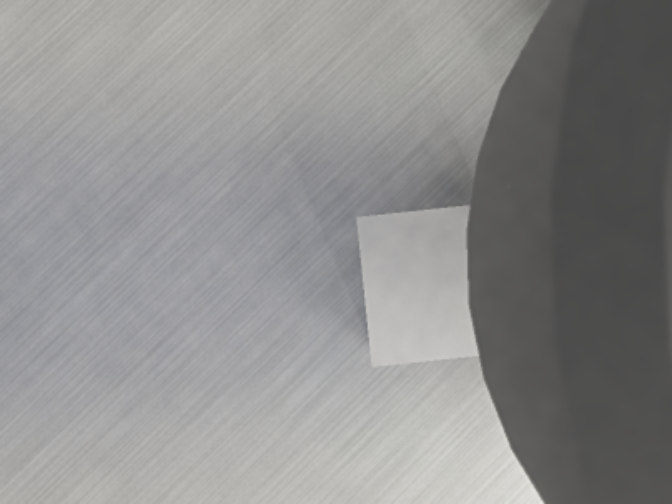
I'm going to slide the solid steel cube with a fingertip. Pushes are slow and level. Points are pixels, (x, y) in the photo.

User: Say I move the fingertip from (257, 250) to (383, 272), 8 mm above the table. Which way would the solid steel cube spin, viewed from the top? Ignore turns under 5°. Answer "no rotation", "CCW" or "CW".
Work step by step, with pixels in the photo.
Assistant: In the photo, it goes mostly right.
The center of mass is at (434, 282).
The push's line passes through the center of mass.
Pushing right, through the center of mass, slides it with almost no turn.
Answer: no rotation
